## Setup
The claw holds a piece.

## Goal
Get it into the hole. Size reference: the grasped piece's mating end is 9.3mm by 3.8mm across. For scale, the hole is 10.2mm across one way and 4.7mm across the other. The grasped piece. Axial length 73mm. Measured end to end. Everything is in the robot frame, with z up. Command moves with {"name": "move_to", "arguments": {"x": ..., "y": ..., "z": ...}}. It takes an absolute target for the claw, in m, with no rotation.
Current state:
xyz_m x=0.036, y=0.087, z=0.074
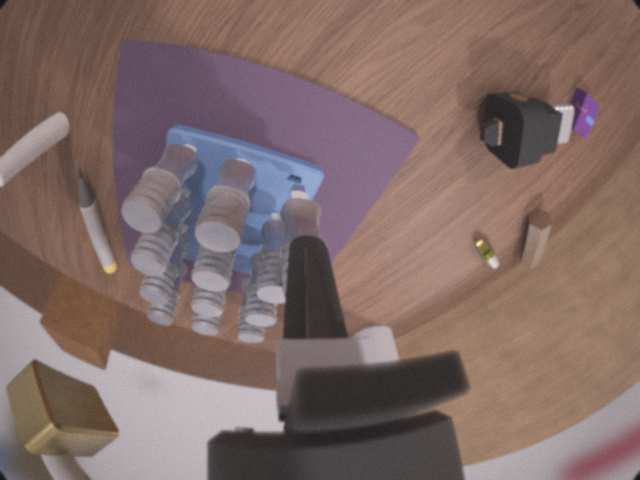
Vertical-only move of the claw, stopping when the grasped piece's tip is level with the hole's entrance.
{"name": "move_to", "arguments": {"x": 0.036, "y": 0.087, "z": 0.065}}

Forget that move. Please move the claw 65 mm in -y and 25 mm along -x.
{"name": "move_to", "arguments": {"x": 0.011, "y": 0.022, "z": 0.074}}
